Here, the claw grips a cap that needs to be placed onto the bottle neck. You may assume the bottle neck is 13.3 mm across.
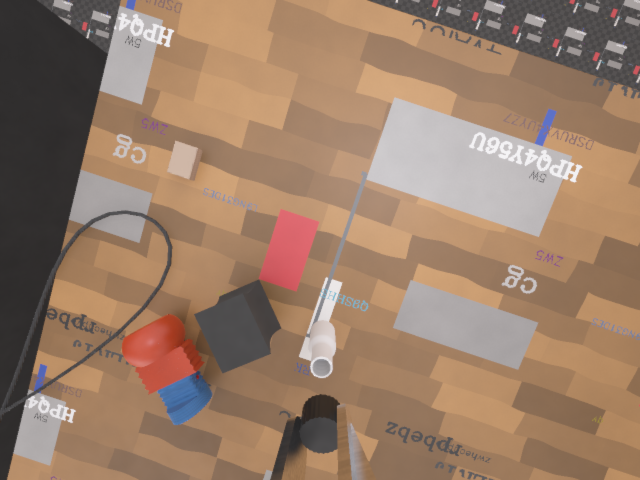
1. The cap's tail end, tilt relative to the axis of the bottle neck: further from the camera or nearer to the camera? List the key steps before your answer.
If it were straight, the cap would be seen about 40° from end-on
It's seen about 47° from end-on
Its tail end leans 47 - 40 = 7° further from the camera, so its leading end points nearer to the camera
=> Further
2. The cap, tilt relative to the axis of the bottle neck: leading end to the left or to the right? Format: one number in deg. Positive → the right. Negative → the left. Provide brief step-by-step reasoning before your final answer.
Leading end at (322, 411)
10 mm back along its center line: (321, 431)
If it were straight, that would be at (321, 429)
The difference has a component of 0.2 px to the left
At about 2.31 px/mm, that's 0.2 / 2.31 = 0.1 mm
Its tail end leans asin(0.1 / 10) = 1° that way, so its leading end points to the right
=> 1
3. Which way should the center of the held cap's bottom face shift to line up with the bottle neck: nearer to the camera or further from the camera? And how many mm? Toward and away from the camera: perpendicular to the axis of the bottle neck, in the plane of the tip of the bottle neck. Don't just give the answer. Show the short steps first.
Leading end at (322, 411), bottle neck at (321, 367)
Gap along the axis ≈ 27.2 mm
Pushed straight on, it lands at (323, 374)
Its miss has a component of 6.9 px further from the camera
Scale that way ≈ 1.62 px/mm
Offset = 6.9 / 1.62 = 4.3 mm
=> 4.3 mm nearer
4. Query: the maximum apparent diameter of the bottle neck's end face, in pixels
23
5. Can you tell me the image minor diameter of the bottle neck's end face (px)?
21
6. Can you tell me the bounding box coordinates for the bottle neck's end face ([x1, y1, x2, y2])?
[310, 356, 332, 378]
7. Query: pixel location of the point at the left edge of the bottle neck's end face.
(310, 367)
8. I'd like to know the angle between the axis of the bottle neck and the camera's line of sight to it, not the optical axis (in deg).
33
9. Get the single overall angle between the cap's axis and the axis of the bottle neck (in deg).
7
